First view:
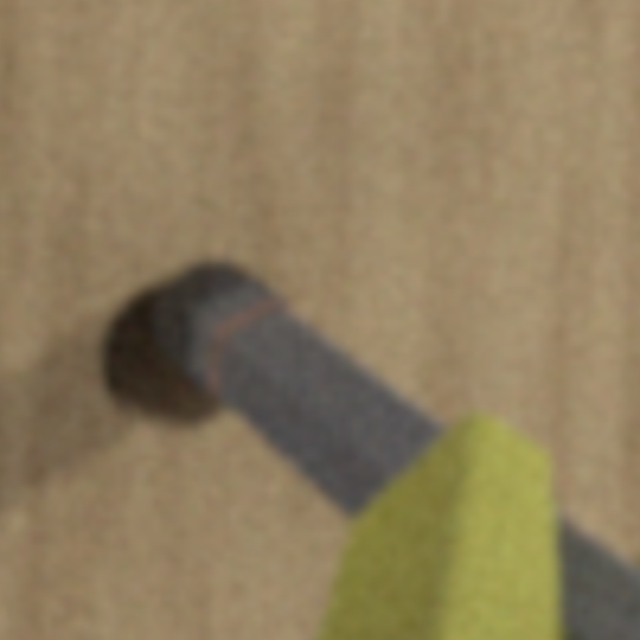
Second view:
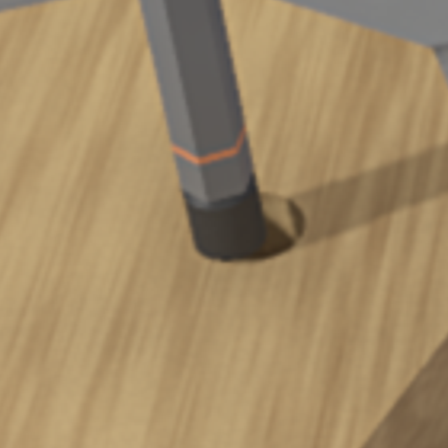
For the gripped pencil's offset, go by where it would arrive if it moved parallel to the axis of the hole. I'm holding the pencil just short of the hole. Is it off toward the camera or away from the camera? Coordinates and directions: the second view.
It's off toward the camera.
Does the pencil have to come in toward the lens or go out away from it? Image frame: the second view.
out
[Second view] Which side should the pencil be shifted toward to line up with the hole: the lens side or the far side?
the far side
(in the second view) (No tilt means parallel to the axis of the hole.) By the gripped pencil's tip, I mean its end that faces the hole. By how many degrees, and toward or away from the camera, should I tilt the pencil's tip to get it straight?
2 degrees, away from the camera.
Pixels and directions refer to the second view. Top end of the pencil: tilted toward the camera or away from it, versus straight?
Away
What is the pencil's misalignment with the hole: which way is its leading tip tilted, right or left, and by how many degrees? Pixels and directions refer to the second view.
Right, 3 degrees
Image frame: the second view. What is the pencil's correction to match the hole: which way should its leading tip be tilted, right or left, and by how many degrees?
Left, 3 degrees
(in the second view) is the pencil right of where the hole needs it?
no
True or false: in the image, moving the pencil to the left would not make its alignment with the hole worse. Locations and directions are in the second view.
False
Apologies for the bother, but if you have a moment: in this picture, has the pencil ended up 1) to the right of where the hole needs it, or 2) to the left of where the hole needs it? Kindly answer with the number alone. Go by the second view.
2
